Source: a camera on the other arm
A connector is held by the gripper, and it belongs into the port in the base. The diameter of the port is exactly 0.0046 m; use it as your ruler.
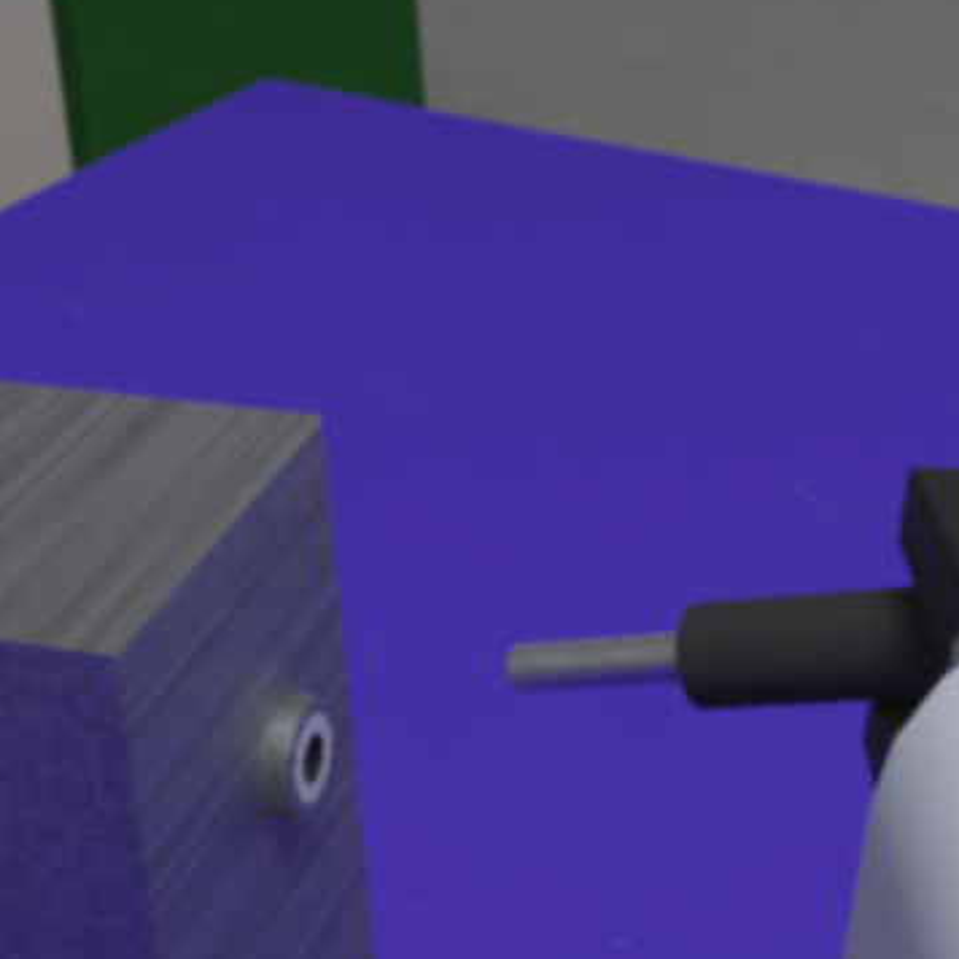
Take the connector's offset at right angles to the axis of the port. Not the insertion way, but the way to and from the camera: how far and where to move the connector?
1.7 mm farther from the camera
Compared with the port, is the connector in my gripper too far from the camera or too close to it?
It's too close to the camera.
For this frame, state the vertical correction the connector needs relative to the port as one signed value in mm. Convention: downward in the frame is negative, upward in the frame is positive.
-10.0 mm
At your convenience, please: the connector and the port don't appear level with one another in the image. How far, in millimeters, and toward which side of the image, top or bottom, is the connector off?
Toward the top, 10.0 mm
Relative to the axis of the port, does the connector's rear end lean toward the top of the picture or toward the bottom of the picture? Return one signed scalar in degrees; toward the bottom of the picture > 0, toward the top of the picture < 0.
-9
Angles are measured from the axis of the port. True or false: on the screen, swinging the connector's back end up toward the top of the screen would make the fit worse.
True
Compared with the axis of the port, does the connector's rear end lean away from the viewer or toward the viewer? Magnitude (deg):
14 deg toward
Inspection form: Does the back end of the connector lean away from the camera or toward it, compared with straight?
The back end leans 14° toward the camera.
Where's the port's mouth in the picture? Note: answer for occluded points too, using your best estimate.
(313, 758)
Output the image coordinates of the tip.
(513, 668)
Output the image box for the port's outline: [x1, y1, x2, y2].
[302, 732, 323, 784]
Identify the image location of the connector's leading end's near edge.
(505, 667)
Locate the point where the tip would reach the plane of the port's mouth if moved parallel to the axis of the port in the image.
(323, 643)
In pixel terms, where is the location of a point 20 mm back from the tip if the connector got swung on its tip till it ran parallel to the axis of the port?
(741, 698)
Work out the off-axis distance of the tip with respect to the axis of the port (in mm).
10.2
